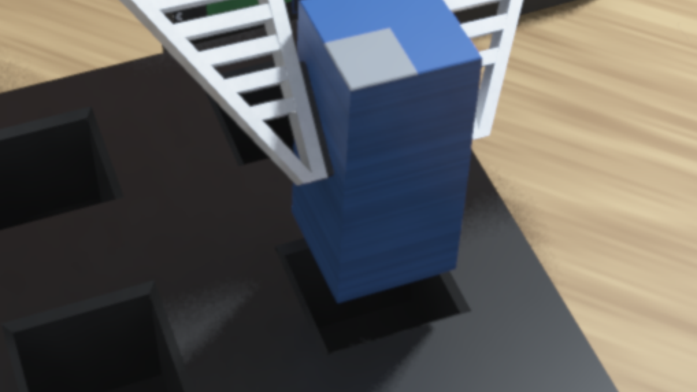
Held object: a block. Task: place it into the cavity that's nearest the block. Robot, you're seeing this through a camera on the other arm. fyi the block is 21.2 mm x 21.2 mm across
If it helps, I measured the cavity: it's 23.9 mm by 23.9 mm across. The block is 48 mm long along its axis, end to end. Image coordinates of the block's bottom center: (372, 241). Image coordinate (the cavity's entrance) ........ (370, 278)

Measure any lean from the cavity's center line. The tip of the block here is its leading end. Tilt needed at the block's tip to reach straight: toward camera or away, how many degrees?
Toward, 1.6°
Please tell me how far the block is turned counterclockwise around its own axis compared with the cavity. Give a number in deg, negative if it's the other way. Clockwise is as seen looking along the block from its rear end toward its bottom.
2.2
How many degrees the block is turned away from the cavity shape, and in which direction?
2.2° counterclockwise
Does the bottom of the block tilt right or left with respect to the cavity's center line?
Left
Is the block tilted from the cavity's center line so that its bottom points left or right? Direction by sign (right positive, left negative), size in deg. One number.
-4.3
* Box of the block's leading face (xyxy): [291, 182, 455, 303]
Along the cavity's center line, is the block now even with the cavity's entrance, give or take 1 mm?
No
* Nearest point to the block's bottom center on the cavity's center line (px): (369, 233)
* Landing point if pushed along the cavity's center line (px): (374, 285)
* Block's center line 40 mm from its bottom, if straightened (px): (366, 60)
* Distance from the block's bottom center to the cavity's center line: 2 mm
